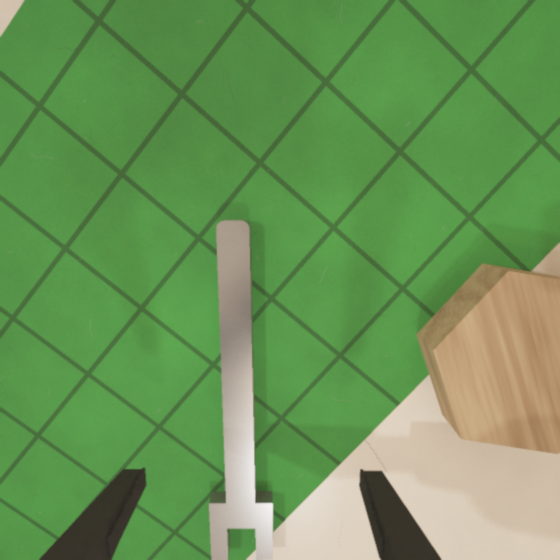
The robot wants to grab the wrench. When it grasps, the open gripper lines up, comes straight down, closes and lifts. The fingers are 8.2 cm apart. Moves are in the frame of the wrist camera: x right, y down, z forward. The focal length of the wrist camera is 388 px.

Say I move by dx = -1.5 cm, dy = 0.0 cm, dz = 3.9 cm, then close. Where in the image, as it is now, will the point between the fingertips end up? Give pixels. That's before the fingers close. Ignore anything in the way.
(228, 435)

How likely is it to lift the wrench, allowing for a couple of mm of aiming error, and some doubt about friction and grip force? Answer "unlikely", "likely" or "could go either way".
likely
